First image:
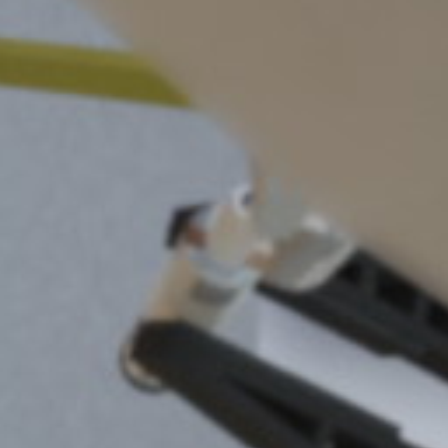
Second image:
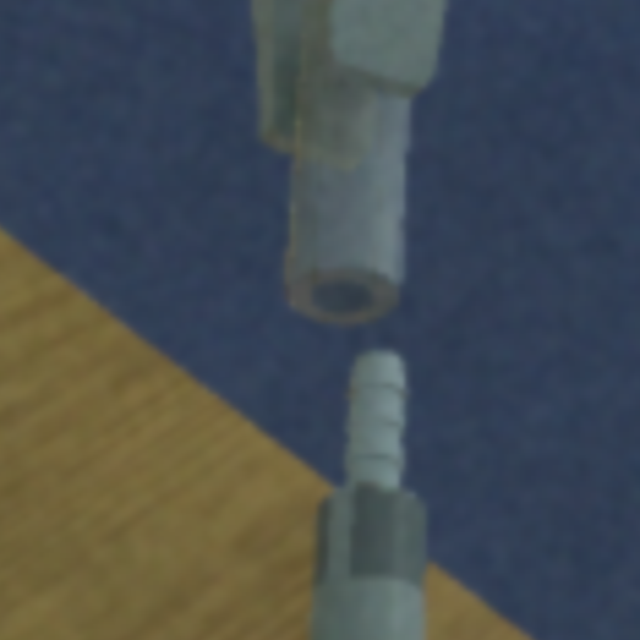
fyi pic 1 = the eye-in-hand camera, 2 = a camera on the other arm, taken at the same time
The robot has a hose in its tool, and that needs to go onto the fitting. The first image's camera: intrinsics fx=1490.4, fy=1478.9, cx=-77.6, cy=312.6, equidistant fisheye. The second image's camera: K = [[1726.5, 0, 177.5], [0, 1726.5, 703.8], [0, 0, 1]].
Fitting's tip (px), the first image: (254, 203)
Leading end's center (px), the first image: (290, 238)
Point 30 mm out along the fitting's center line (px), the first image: (326, 89)
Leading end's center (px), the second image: (342, 297)
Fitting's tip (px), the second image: (378, 362)
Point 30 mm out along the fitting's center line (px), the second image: (390, 84)
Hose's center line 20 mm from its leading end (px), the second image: (352, 108)
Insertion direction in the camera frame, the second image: [-0.07, 0.95, -0.29]
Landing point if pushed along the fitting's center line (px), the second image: (340, 338)
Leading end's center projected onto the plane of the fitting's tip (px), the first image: (281, 250)
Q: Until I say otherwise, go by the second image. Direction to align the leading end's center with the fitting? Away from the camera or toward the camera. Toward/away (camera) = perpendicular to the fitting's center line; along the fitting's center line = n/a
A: Away
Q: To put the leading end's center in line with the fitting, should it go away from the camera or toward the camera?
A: Away
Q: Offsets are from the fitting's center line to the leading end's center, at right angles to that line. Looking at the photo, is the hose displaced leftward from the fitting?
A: Yes
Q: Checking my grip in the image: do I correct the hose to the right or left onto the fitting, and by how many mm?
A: Right, 3.5 mm
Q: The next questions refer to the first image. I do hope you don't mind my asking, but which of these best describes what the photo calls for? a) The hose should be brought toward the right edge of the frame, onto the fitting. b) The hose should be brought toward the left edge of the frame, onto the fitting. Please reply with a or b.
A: b
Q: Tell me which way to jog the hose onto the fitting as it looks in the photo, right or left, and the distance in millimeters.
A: Left, 2.4 millimeters
